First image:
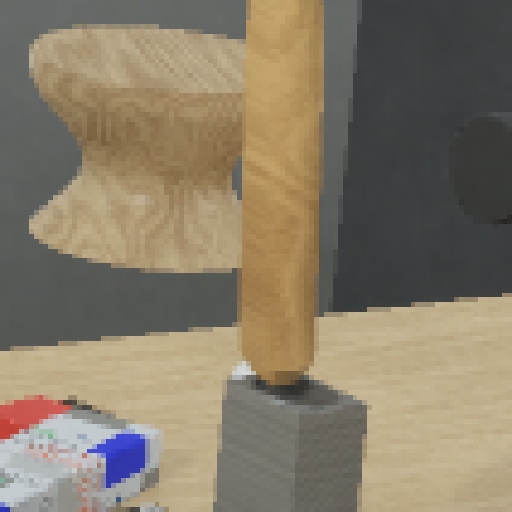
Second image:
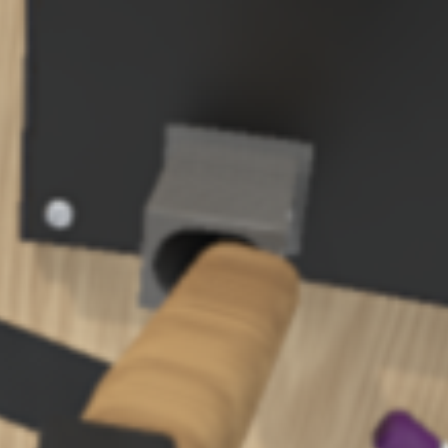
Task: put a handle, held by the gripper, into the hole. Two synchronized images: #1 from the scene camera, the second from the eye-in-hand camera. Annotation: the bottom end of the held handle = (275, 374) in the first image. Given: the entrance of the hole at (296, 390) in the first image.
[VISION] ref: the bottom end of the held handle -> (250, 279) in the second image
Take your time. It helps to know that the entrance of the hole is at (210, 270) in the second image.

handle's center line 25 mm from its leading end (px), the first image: (279, 233)
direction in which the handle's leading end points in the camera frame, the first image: [-0.01, 0.97, 0.24]
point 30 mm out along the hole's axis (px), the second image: (183, 364)
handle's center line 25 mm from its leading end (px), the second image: (223, 326)
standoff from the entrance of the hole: 1.0 mm
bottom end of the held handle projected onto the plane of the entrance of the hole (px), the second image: (251, 276)
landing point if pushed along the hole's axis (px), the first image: (275, 380)
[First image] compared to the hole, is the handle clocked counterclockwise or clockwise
clockwise
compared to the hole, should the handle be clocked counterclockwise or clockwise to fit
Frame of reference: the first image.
counterclockwise
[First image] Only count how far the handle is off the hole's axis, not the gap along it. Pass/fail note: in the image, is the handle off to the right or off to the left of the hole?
Off to the left
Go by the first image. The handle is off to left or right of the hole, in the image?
Left
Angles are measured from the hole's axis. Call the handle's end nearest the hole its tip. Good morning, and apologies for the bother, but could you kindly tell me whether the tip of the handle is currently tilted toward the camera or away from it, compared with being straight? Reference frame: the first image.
Away
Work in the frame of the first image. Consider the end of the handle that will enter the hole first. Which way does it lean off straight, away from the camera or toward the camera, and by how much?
Away from the camera, 8°
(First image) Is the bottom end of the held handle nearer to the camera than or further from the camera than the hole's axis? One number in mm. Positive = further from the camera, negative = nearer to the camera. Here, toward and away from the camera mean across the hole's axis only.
4.1
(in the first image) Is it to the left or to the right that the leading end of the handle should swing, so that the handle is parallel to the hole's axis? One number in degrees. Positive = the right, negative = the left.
-4
